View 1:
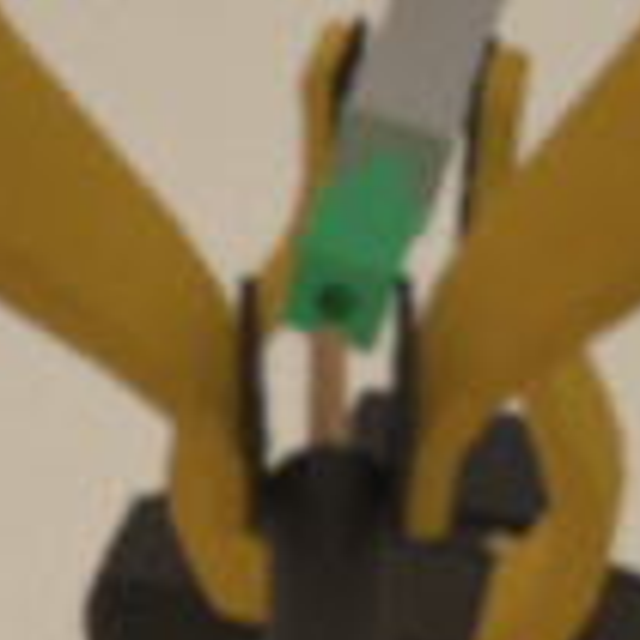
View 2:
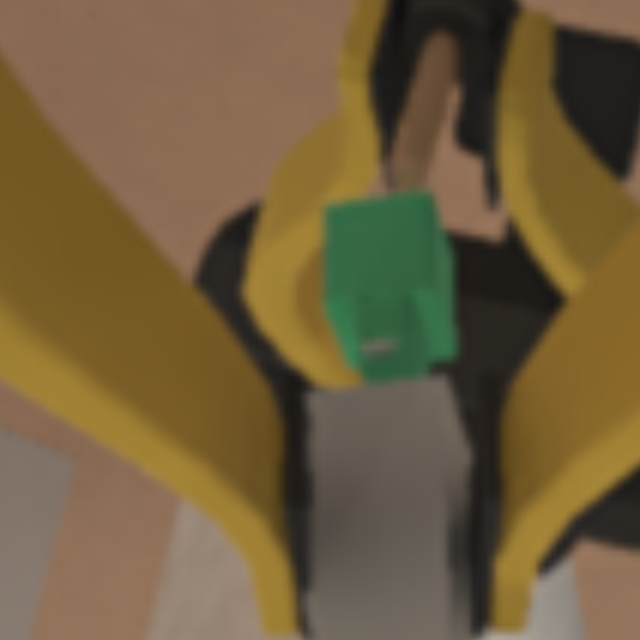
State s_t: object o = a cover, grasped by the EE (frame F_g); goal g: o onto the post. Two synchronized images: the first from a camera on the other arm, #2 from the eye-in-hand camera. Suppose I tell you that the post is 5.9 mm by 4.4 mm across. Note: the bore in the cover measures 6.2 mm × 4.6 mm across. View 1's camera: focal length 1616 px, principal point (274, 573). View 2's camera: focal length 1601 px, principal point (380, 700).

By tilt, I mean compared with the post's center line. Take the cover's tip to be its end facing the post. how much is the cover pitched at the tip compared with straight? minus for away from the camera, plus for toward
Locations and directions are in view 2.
-4°

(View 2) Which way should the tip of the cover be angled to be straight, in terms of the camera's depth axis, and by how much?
Toward the camera, 4°

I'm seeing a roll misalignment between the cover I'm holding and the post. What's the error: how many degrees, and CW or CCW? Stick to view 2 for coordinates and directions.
11° CCW

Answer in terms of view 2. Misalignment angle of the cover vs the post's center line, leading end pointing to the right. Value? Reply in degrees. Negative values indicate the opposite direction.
-15

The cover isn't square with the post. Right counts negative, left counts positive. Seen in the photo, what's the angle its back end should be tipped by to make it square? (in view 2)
15°

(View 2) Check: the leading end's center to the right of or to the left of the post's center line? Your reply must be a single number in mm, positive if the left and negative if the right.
0.0

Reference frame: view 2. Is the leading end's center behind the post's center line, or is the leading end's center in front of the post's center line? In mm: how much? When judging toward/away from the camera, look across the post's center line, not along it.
4.7 mm in front

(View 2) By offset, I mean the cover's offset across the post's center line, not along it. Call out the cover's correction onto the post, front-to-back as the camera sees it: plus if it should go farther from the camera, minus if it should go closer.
+4.7 mm

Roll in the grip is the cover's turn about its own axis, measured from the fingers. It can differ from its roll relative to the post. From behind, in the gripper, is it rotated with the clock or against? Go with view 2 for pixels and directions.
against

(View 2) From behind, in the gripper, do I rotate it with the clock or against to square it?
with
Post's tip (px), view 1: (327, 341)
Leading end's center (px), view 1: (334, 303)
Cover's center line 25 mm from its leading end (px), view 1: (388, 165)
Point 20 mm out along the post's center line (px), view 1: (326, 214)
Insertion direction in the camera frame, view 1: [-0.02, 0.81, -0.58]
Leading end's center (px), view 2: (389, 233)
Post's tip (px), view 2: (405, 181)
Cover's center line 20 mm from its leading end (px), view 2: (391, 396)
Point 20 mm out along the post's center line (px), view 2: (359, 331)
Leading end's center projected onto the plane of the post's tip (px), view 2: (413, 156)
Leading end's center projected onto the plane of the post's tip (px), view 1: (335, 370)
